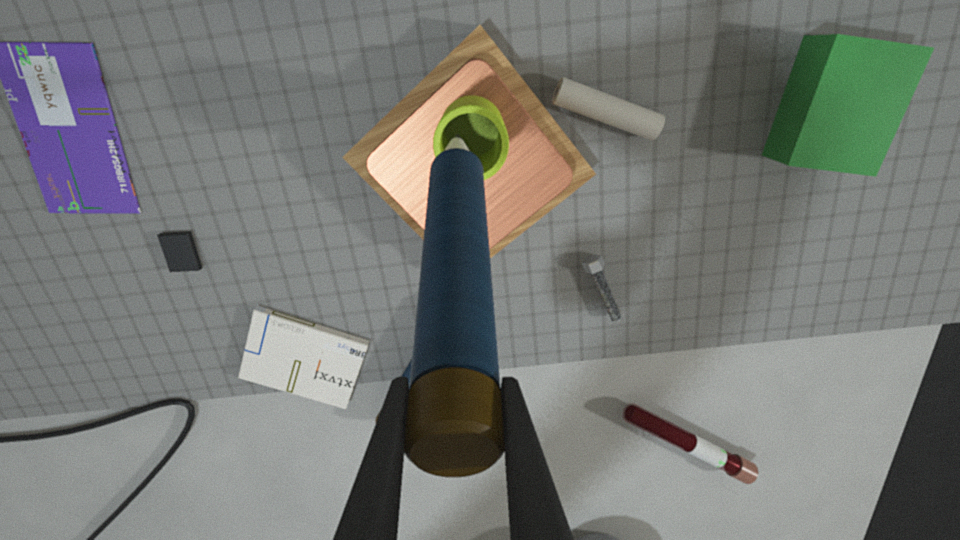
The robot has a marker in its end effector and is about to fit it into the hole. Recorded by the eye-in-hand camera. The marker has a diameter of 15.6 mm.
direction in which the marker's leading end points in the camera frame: [-0.03, -0.63, 0.77]
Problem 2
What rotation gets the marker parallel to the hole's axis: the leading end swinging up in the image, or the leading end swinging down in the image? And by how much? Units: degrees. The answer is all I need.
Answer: down, 15°
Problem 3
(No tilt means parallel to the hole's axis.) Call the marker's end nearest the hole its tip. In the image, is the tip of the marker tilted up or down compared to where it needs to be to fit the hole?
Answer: up
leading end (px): (456, 136)
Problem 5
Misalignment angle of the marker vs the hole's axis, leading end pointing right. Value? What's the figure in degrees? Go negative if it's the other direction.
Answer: -1
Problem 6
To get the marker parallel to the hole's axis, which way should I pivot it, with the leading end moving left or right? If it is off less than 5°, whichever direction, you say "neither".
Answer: neither
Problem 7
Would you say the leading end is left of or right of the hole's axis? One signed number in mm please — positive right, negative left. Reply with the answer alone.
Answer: -4.5
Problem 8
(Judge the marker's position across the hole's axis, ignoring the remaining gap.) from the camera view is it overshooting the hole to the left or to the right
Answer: to the left
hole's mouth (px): (470, 145)
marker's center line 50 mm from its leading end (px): (456, 220)
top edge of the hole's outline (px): (470, 112)
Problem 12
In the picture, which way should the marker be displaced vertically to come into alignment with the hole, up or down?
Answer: Down
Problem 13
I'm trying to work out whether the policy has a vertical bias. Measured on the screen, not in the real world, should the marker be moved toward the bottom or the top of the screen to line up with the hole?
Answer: Bottom
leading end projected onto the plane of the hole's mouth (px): (457, 132)
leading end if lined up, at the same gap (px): (470, 150)
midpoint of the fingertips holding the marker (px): (455, 385)
